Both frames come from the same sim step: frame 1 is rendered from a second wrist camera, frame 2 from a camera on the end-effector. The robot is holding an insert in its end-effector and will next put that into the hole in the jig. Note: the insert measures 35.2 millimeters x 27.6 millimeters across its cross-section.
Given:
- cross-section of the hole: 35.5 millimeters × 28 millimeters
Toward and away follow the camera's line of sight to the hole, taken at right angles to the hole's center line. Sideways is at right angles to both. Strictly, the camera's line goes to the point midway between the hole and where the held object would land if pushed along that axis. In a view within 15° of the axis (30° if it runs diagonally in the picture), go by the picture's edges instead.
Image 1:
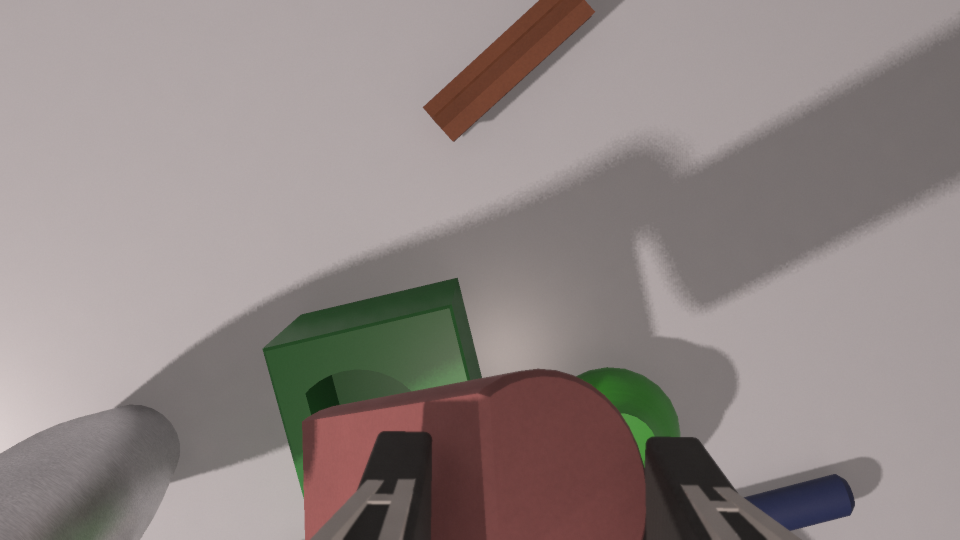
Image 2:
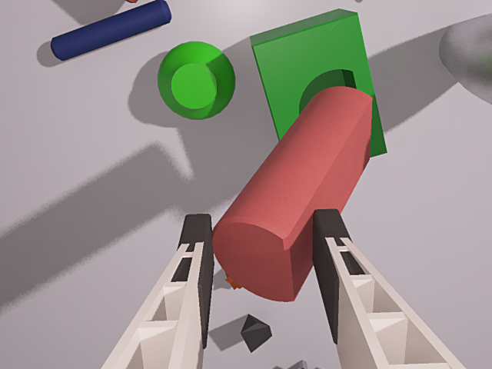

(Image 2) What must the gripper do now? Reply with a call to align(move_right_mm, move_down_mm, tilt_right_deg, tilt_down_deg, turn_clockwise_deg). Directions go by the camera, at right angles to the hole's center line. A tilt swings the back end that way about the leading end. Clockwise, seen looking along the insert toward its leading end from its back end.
align(1.6, 0.5, 28, -19, -15)
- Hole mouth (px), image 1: [360, 439]
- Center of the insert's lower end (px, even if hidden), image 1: [347, 488]
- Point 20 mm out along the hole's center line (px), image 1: [348, 468]
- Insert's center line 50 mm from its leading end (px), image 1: [454, 492]
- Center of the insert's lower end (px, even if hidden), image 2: [347, 124]
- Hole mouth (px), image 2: [337, 108]
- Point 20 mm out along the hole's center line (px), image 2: [346, 119]
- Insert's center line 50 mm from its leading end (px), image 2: [298, 202]
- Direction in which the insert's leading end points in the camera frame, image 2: [0.46, -0.60, 0.65]
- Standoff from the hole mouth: 30.6 mm
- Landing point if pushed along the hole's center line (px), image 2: [334, 107]
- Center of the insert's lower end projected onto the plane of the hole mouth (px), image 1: [366, 442]

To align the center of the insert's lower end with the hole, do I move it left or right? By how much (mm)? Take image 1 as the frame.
Left, 1.6 mm

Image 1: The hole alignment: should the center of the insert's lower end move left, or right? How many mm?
Left, 1.6 mm
